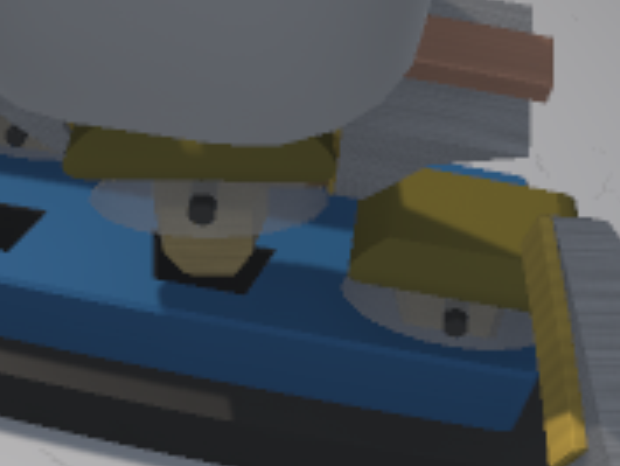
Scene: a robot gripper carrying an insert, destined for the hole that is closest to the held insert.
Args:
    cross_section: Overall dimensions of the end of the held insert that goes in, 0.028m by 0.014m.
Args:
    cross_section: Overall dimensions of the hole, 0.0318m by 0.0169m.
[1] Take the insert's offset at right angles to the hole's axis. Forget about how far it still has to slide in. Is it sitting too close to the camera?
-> Yes
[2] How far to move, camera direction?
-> 4.0 mm away from the camera.
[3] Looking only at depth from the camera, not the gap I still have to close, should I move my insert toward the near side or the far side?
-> Toward the far side.
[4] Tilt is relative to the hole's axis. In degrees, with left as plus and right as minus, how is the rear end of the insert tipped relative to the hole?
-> +4°
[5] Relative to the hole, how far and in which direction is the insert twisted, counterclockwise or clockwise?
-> It's twisted 9° counterclockwise.
